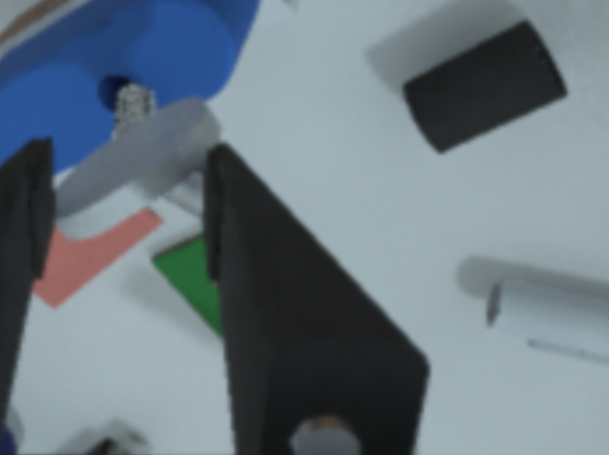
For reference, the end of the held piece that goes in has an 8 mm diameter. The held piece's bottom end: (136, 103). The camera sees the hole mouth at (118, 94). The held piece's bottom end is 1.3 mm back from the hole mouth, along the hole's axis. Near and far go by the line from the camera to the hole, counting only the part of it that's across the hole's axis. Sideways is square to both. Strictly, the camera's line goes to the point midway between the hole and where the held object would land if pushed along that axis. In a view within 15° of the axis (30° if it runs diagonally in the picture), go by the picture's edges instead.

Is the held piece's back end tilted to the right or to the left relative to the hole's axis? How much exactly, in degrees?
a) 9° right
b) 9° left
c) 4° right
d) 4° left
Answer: a

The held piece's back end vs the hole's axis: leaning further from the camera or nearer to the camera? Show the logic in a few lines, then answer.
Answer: Tip at (136, 103)
30 mm back along its center line: (132, 169)
If it were straight, that would be at (84, 192)
The difference has a component of 38.6 px nearer to the camera
At about 4.73 px/mm, that's 38.6 / 4.73 = 8.2 mm
Its back end leans asin(8.2 / 30) = 16° that way, so its tip points further from the camera
Answer: nearer

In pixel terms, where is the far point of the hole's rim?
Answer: (109, 110)

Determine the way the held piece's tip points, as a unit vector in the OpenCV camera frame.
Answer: [-0.01, -0.43, 0.90]

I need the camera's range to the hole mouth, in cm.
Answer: 15.8 cm

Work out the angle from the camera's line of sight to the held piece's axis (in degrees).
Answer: 21°

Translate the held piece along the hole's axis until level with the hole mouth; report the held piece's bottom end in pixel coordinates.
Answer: (138, 100)
